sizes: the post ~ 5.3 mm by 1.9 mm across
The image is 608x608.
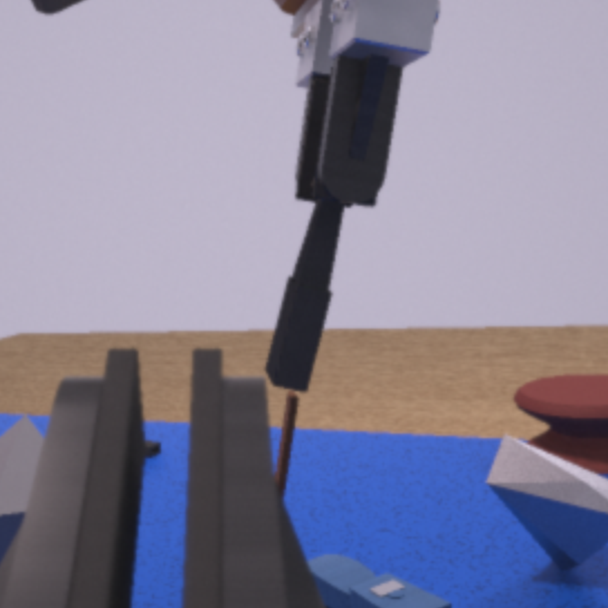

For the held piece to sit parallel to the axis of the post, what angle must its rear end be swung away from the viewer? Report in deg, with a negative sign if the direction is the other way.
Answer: +4

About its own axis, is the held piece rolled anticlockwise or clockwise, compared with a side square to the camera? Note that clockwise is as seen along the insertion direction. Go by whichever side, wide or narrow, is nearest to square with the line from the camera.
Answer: anticlockwise

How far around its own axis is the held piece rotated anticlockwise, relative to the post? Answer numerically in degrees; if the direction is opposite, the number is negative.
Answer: +1

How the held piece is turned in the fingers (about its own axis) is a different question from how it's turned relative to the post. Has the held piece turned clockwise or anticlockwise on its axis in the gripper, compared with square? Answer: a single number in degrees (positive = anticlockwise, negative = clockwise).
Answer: 0

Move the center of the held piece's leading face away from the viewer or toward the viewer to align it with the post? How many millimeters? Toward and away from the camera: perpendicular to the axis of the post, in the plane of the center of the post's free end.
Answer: Can't tell exactly from this view: somewhere between 20.0 mm away and 32.0 mm away. A closer look or another angle would help.

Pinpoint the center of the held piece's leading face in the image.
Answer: [285, 381]

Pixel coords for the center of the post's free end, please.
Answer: [293, 393]

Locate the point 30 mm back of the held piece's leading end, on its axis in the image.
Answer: [321, 237]

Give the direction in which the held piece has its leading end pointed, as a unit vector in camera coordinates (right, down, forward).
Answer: [-0.24, 0.97, 0.05]

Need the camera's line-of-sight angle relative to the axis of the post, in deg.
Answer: 79 deg

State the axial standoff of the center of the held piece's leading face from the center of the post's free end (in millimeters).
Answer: 6.8 mm

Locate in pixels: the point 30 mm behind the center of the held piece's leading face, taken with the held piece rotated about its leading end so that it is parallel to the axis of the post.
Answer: [307, 234]

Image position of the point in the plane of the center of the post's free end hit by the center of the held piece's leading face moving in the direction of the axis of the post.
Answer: [280, 415]
